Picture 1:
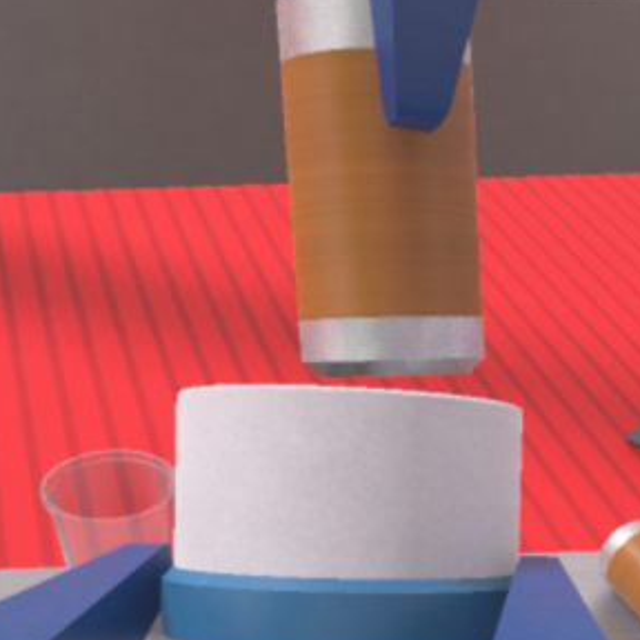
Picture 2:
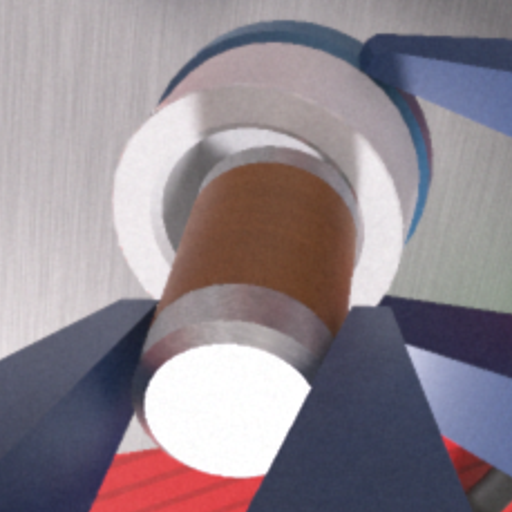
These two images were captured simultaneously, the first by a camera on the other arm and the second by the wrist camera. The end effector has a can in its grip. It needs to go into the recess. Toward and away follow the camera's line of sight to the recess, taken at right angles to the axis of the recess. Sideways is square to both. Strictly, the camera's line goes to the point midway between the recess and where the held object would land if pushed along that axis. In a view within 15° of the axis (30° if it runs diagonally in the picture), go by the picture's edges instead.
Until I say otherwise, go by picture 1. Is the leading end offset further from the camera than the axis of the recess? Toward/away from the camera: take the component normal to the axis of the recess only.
no
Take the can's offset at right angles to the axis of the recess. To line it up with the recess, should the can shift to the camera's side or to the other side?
the other side
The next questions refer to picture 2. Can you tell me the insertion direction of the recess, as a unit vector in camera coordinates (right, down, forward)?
[0.01, -0.46, 0.89]
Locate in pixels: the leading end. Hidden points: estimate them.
(279, 210)
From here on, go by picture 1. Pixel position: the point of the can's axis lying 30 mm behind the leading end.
(381, 136)
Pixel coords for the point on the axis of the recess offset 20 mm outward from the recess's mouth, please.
(358, 251)
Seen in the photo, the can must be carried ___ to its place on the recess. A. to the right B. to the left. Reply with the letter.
B
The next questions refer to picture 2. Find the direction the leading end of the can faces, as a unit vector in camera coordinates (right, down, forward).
[-0.08, -0.55, 0.83]
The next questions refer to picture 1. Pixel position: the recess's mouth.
(355, 402)
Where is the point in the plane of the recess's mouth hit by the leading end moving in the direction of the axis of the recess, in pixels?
(394, 402)
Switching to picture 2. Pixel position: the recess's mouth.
(257, 224)
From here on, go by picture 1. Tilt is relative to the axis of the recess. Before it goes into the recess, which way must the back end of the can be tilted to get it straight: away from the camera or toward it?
The back end must be tilted 7° away from the camera.
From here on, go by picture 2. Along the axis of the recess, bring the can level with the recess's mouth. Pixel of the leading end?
(284, 201)
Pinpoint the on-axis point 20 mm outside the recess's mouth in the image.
(223, 282)
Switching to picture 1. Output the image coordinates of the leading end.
(395, 374)
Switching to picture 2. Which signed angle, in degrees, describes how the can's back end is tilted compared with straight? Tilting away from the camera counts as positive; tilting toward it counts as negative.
+3°
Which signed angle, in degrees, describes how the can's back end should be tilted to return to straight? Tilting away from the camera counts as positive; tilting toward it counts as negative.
-3°
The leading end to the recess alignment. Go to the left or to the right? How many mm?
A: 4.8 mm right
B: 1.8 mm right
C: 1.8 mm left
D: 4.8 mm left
C
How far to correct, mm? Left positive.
1.8 mm
